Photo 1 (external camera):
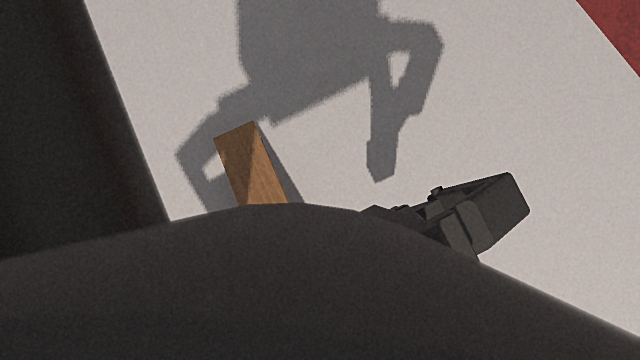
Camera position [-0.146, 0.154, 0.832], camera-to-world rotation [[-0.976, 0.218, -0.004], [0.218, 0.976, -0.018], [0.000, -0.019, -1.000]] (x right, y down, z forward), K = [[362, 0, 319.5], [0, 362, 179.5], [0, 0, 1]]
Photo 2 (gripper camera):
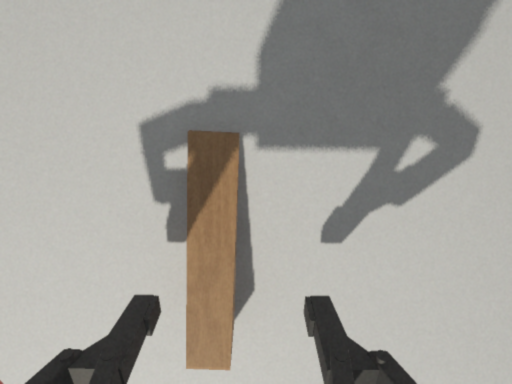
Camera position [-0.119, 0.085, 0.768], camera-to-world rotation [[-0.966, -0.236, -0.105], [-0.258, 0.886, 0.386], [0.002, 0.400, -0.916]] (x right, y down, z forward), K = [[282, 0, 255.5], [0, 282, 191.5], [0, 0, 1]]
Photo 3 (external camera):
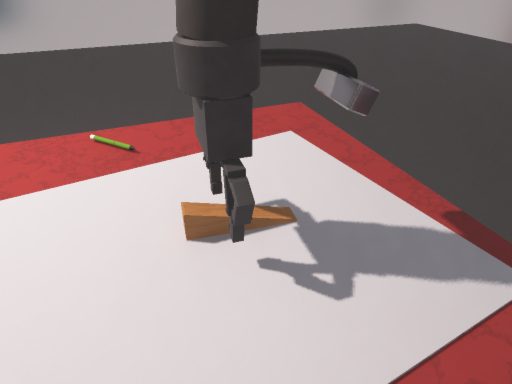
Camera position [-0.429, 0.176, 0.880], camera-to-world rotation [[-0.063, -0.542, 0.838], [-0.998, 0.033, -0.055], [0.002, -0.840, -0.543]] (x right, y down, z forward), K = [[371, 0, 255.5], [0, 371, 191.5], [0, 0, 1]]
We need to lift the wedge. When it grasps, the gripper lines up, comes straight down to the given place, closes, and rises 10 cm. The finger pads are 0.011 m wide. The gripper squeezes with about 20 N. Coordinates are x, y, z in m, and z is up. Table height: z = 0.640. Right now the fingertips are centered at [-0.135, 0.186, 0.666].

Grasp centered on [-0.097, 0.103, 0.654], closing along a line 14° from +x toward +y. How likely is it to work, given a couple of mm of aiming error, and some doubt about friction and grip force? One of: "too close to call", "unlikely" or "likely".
unlikely
